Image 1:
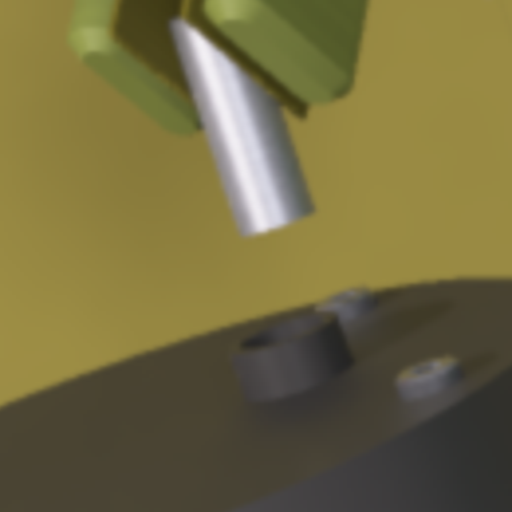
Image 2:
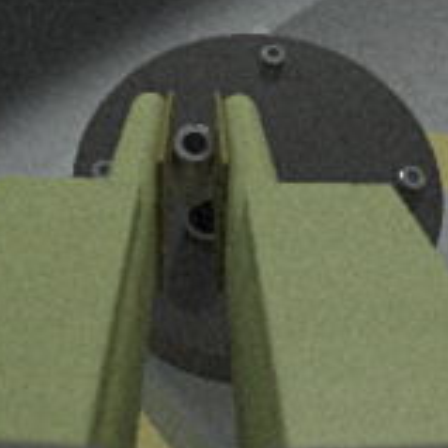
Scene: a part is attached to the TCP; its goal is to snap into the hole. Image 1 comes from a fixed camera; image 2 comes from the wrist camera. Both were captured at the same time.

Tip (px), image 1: (278, 223)
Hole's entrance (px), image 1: (282, 332)
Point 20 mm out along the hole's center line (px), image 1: (212, 140)
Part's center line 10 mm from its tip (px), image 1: (245, 124)
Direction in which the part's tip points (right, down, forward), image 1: [0.30, 0.94, 0.16]
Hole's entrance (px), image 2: (207, 216)
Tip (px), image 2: (188, 190)
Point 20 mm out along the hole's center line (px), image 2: (210, 169)
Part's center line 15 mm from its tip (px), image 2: (192, 158)
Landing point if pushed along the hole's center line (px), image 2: (188, 214)
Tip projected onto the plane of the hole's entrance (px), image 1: (315, 326)
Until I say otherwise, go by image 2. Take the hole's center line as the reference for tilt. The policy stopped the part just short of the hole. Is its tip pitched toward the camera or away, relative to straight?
Its tip is pitched away from the camera.
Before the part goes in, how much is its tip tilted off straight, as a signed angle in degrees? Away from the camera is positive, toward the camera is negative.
+5.8°
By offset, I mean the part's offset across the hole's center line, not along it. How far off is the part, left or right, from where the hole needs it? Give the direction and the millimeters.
4.2 mm left
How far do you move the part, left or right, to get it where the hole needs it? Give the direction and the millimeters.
4.2 mm right
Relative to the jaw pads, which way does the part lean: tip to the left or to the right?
Left
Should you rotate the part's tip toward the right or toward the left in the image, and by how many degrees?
Toward the right, 2.8°
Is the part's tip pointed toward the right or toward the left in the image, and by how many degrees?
Toward the left, 2.8°
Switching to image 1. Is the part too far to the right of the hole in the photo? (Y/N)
Y
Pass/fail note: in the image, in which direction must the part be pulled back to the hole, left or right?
Left
